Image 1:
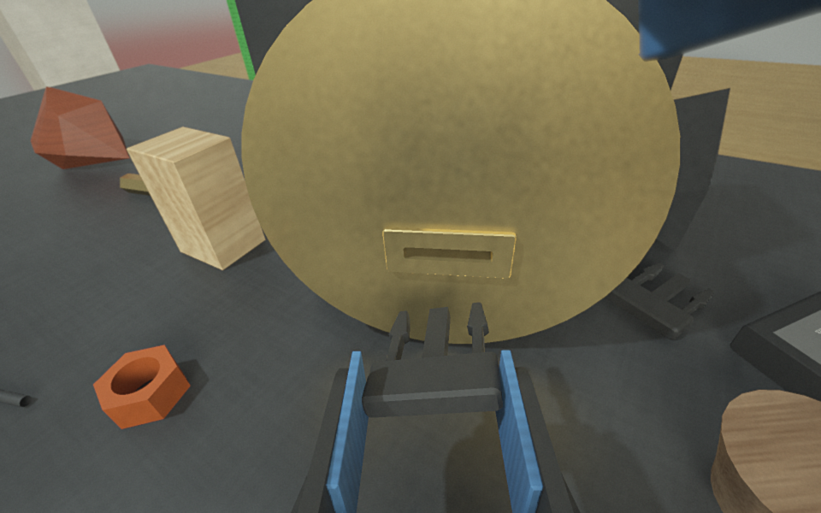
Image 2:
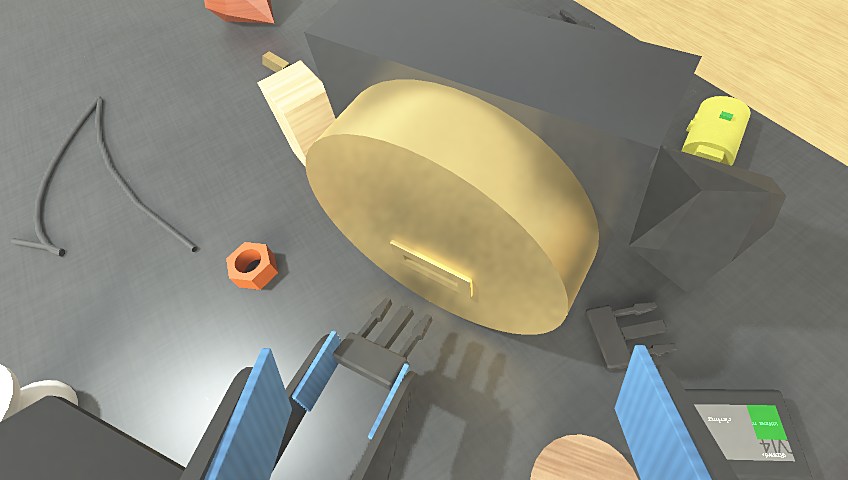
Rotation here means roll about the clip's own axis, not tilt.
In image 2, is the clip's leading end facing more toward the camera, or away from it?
away
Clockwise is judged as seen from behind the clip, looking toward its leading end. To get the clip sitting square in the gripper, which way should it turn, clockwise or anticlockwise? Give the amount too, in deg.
clockwise, 11 degrees
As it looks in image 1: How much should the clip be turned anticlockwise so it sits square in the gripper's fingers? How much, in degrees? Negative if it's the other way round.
-11
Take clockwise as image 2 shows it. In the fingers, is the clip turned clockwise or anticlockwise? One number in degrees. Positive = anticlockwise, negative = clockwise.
11
